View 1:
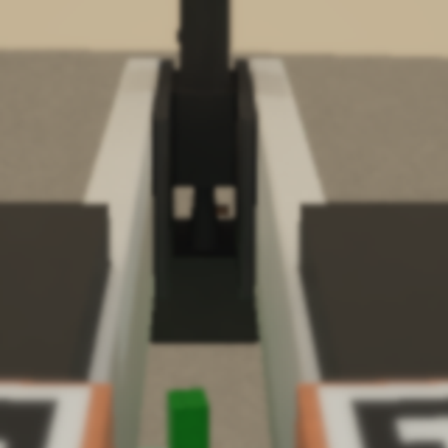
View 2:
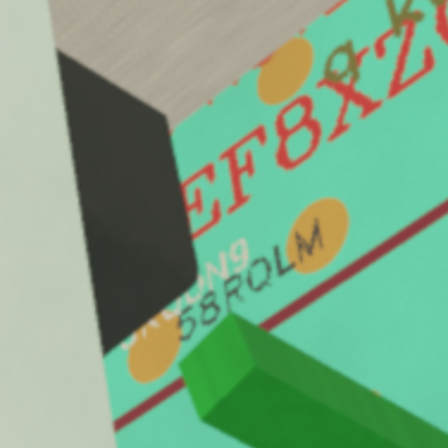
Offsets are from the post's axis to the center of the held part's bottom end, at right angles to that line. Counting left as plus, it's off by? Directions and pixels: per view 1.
-2.4 mm

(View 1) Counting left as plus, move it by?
2.4 mm

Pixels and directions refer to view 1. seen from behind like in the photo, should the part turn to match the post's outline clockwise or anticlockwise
anticlockwise

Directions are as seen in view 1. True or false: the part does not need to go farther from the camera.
True
